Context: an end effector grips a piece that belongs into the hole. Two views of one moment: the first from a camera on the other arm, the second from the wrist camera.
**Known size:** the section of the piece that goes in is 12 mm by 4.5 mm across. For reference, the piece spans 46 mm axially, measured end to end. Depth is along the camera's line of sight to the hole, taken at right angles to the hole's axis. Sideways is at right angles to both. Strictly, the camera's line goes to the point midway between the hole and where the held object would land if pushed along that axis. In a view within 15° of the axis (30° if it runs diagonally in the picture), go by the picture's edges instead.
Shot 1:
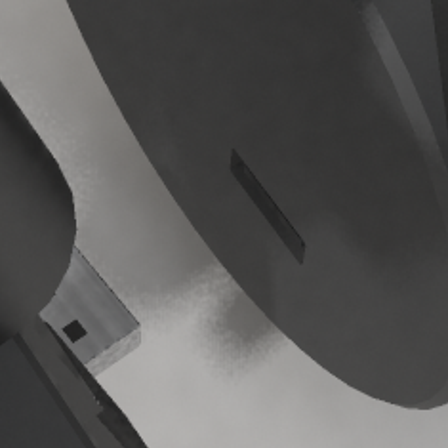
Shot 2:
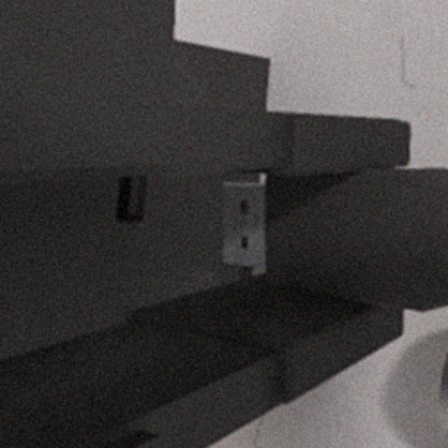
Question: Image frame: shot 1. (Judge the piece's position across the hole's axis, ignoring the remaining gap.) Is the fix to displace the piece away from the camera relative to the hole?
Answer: No
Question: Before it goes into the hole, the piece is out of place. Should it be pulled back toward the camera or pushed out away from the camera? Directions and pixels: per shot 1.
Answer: Pulled back
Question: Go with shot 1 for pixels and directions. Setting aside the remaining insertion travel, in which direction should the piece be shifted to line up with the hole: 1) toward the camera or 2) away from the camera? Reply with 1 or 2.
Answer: 1
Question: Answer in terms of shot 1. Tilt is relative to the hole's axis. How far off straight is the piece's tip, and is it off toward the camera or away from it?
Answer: 3°, away from the camera
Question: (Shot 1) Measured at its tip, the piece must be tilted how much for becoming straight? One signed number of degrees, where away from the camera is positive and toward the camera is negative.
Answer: -3°
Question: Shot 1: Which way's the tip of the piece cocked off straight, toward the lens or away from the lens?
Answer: Away
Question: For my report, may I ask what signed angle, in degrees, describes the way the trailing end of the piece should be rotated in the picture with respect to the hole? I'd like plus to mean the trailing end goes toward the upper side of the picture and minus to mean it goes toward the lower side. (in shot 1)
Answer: +3°
